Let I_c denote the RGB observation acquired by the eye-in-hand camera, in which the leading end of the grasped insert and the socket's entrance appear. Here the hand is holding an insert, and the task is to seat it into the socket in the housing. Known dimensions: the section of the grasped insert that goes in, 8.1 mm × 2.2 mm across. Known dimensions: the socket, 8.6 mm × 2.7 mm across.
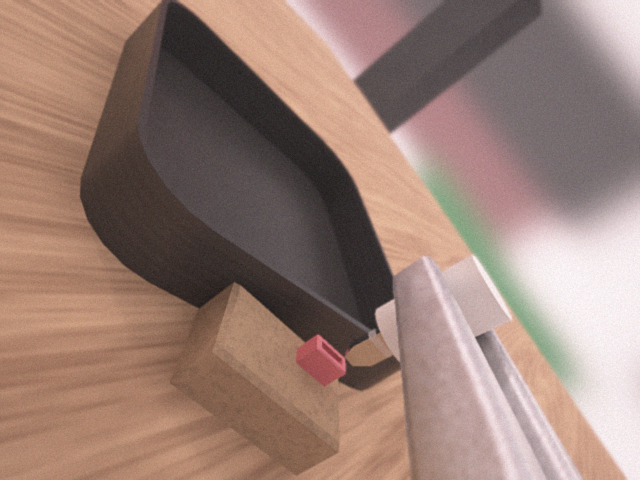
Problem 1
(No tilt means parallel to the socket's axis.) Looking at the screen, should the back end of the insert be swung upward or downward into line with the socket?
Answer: upward

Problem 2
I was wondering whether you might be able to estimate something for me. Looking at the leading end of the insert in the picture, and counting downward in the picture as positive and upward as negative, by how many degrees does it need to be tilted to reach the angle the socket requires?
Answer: +4°

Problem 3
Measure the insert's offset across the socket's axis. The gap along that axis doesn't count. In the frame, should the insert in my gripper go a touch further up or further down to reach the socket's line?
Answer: up

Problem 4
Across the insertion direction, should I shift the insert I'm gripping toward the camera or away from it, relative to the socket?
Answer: I should shift it away from the camera.

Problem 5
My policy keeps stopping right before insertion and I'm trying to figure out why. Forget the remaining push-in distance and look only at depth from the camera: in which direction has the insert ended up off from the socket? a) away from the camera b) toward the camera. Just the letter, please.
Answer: b

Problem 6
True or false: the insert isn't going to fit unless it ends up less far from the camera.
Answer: False
